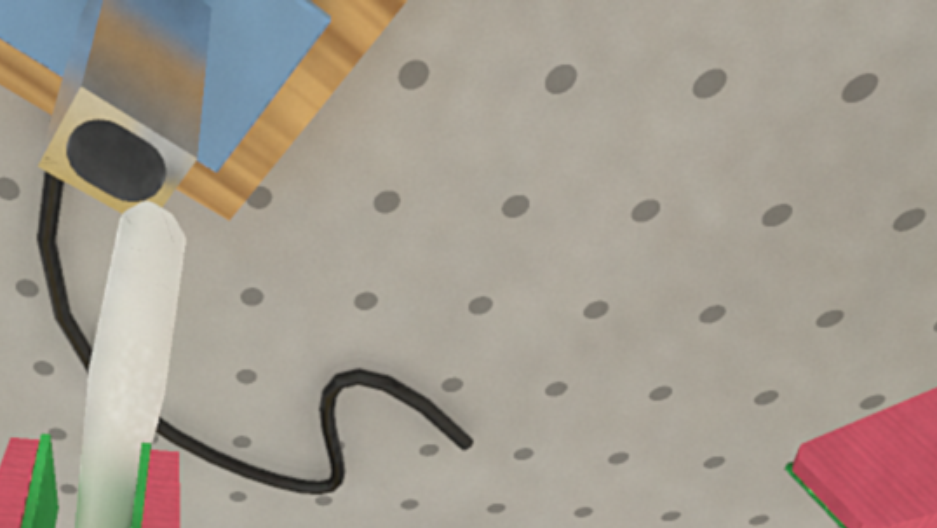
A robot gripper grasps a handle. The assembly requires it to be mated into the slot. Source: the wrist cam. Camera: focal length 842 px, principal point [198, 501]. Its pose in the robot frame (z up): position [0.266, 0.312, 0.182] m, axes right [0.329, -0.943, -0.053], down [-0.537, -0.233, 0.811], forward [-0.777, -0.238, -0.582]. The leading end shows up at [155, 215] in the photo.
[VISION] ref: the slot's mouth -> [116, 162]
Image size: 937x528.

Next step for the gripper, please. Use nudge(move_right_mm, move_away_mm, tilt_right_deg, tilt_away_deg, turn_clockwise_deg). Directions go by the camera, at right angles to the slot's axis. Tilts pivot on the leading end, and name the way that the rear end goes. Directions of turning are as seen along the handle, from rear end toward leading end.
nudge(-7.6, -3.9, 1, -3, -1)

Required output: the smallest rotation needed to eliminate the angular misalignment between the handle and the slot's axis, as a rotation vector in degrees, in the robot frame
[1, 4, 0]

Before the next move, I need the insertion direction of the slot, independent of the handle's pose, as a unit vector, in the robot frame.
[0.00, 0.00, -1.00]

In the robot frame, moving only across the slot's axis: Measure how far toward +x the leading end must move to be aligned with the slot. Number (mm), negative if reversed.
2.9

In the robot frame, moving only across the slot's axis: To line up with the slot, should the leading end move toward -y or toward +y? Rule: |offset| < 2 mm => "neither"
+y

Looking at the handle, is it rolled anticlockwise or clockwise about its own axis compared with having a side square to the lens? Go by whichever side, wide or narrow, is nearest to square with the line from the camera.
clockwise
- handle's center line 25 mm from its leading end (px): [136, 328]
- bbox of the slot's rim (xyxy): [66, 119, 166, 201]
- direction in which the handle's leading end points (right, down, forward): [0.09, -0.84, 0.54]
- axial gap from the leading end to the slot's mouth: 6.3 mm
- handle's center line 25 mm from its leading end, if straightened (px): [141, 321]
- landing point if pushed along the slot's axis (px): [158, 192]
